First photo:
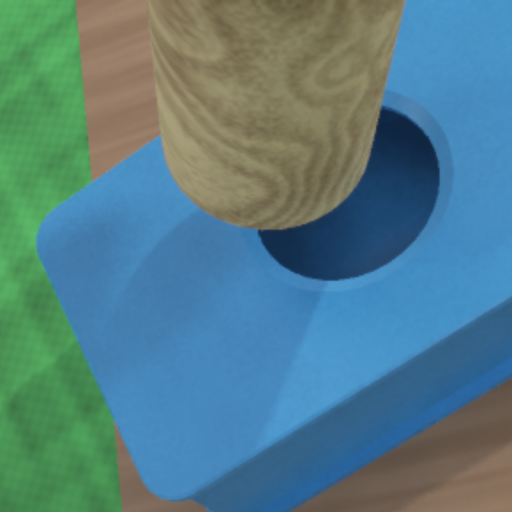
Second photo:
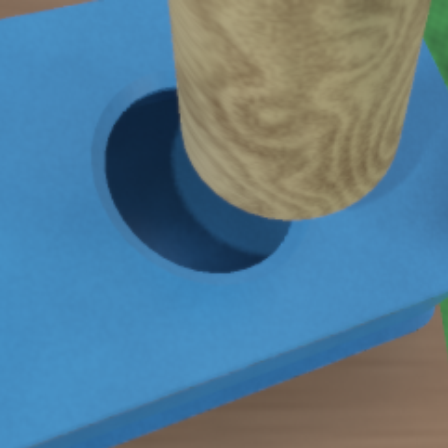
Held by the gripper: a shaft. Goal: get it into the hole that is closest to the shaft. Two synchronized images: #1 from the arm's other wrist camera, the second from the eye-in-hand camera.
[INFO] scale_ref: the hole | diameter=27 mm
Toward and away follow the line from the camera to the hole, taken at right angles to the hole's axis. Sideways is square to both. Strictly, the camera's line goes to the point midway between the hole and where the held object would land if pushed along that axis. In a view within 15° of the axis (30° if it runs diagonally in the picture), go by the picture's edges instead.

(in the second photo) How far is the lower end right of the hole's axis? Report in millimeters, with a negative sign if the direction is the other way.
4.2
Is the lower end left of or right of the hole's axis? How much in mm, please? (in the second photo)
right, 4.2 mm
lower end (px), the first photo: x=266, y=134
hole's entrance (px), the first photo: x=341, y=187
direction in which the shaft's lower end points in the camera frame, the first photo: [-0.01, 0.28, 0.96]
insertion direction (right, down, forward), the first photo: [0.36, 0.27, 0.89]
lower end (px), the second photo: x=291, y=120
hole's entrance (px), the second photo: x=206, y=175
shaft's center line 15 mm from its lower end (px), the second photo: x=295, y=46
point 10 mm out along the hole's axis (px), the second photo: x=233, y=138
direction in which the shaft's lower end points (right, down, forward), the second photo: [-0.01, 0.28, 0.96]
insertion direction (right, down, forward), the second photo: [-0.38, 0.25, 0.89]
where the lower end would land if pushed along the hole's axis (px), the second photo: x=241, y=182
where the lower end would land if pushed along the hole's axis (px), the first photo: x=306, y=193
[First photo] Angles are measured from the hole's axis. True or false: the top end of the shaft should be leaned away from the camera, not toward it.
True
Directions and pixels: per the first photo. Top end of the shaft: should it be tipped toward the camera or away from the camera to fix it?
away
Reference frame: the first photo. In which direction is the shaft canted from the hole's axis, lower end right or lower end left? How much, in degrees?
left, 19°
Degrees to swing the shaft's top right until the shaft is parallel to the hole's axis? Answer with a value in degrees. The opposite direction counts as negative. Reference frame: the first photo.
-19
